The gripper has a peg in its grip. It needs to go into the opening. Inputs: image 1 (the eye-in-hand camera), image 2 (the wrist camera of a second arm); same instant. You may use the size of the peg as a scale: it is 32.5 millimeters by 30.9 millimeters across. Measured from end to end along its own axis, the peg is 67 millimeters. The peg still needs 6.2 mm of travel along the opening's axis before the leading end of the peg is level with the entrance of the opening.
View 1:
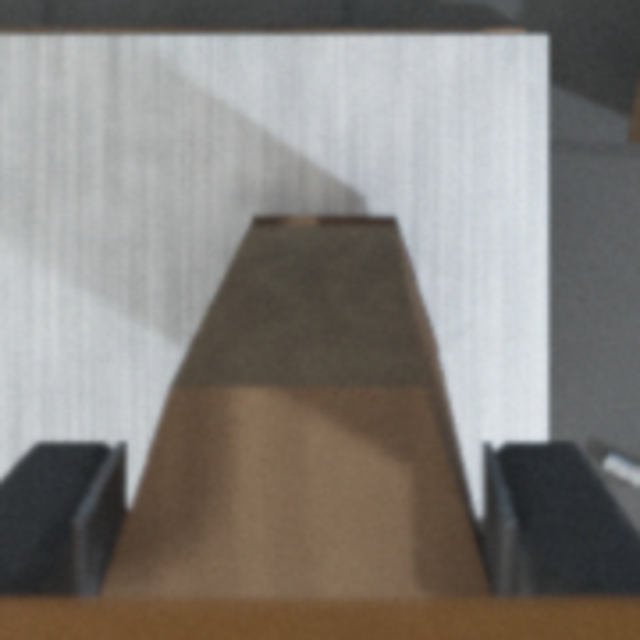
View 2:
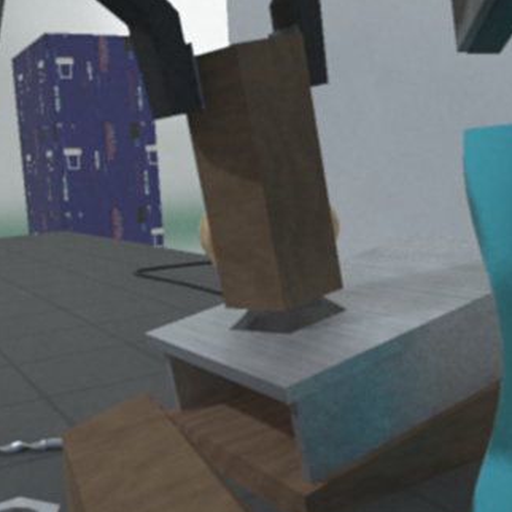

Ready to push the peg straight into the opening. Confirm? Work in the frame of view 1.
Yes. It's lined up and straight, so guide it straight in.
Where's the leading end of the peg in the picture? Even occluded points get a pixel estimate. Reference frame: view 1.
x=323, y=326
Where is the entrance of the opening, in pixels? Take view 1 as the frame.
x=324, y=314
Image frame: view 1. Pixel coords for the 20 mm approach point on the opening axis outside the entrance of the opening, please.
x=319, y=357
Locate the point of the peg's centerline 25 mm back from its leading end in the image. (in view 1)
x=316, y=388
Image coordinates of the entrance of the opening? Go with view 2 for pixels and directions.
x=287, y=314
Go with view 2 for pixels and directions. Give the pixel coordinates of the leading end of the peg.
x=283, y=293
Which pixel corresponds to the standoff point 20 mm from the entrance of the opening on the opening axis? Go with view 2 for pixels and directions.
x=274, y=245
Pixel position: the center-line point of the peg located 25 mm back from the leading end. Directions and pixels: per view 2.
x=267, y=205
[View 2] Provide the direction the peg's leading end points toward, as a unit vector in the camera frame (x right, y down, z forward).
[0.20, 0.95, 0.23]
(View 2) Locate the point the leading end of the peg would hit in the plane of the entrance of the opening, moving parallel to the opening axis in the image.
x=287, y=313
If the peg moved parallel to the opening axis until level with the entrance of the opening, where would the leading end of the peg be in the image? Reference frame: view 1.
x=324, y=314
